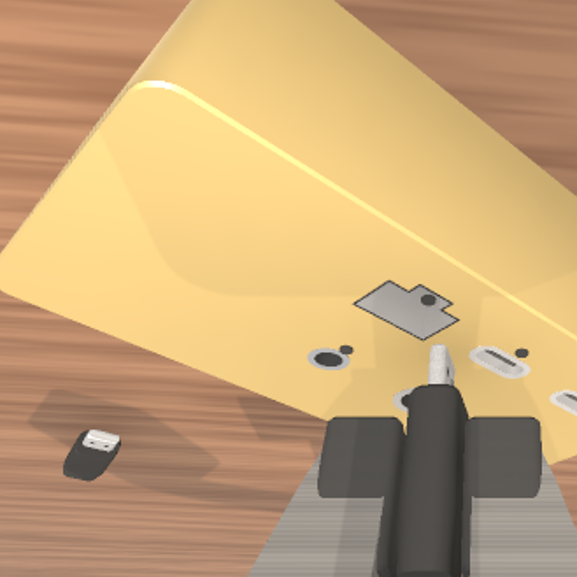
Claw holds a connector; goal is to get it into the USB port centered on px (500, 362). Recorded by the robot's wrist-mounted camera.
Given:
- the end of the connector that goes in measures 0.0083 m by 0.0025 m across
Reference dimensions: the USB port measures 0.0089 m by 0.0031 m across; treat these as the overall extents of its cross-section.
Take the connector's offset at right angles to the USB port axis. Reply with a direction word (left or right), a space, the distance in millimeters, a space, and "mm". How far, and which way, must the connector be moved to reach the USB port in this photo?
right 8.5 mm
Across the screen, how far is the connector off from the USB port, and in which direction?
8.5 mm to the left
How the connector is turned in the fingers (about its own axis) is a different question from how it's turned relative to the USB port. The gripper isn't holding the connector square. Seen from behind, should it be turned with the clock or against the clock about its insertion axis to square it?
It should be turned with the clock.
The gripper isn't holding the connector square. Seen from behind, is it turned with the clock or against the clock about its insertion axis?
It's turned against the clock.
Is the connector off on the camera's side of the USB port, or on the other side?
the camera's side
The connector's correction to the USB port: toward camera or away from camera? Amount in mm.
Away from camera, 1.4 mm.
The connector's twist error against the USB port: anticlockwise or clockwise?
The twist error is clockwise.
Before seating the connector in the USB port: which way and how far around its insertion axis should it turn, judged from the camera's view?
counterclockwise 36°
